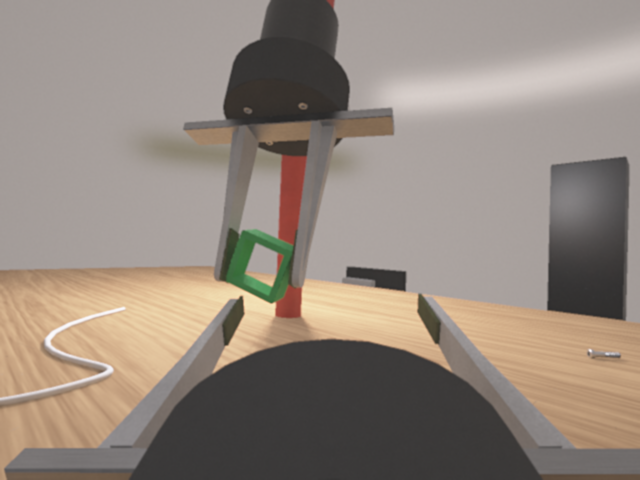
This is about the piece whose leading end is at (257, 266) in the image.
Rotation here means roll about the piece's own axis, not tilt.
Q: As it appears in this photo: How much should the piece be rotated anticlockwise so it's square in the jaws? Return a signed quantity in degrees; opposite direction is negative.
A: 21
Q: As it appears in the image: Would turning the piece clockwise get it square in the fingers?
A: No
